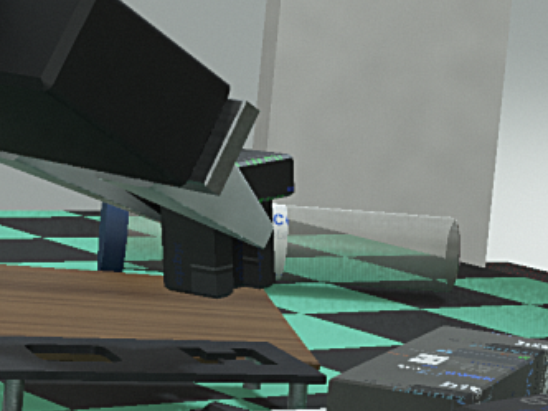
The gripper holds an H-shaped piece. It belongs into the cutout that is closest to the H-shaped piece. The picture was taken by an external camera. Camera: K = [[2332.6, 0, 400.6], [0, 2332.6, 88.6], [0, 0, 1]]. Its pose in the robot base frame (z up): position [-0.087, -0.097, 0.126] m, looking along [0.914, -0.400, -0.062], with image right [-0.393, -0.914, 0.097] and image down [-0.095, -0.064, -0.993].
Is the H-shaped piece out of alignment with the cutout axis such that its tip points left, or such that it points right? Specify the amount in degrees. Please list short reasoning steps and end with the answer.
Tip at (220, 289)
10 mm back along its center line: (218, 252)
If it were straight, that would be at (223, 252)
The difference has a component of 4.9 px left
At about 3.75 px/mm, that's 4.9 / 3.75 = 1.3 mm
Its top leans asin(1.3 / 10) = 7° that way, so its tip points right
Answer: Right, 7°
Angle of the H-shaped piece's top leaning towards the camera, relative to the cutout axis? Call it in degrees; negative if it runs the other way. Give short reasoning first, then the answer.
If it were straight, the H-shaped piece would be seen about 81° from end-on
It's seen about 79° from end-on
Its top leans 81 - 79 = 2° towards the camera, so its tip points away from the camera
Answer: 2
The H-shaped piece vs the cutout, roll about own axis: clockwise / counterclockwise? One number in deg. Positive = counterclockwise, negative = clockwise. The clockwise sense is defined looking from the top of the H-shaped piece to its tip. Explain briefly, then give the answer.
Across its tip, its midline runs from (193, 294) to (245, 283)
Matched to the cutout, that would run from (186, 292) to (252, 285)
So it's rolled about 23° counterclockwise
Answer: 23
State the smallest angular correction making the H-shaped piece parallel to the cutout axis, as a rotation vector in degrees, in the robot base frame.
[8, 0, 0]
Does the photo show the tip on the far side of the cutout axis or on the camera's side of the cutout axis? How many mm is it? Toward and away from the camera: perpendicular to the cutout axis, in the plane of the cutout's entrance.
Hard to tell from this view: probably between 2.0 mm to the far side and 13.0 mm to the far side. A closer look or another angle would help.
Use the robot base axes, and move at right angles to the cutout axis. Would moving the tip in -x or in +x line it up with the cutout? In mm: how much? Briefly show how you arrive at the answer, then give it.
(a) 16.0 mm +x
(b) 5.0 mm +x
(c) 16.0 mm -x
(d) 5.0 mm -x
Move right ≈ 3.6 mm, along [-0.34, -0.94, 0.00]
Move away from the camera ≈ -4.0 mm, along [0.94, -0.34, 0.00]
x: 3.6 × -0.34 + -4.0 × 0.94 = -5.0 mm
Answer: d
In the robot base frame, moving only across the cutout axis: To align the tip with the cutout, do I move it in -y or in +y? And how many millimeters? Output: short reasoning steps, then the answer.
Move right ≈ 3.6 mm, along [-0.34, -0.94, 0.00]
Move away from the camera ≈ -4.0 mm, along [0.94, -0.34, 0.00]
y: 3.6 × -0.94 + -4.0 × -0.34 = -2.0 mm
Answer: -y, 2.0 mm
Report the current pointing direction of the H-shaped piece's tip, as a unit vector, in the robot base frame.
[0.00, -0.14, -0.99]
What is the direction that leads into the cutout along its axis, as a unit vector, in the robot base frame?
[0.00, 0.00, -1.00]
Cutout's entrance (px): (227, 355)
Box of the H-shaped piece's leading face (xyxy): [175, 279, 264, 298]
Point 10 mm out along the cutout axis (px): (230, 318)
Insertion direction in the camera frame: [-0.10, 0.99, 0.06]
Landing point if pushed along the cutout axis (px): (214, 352)
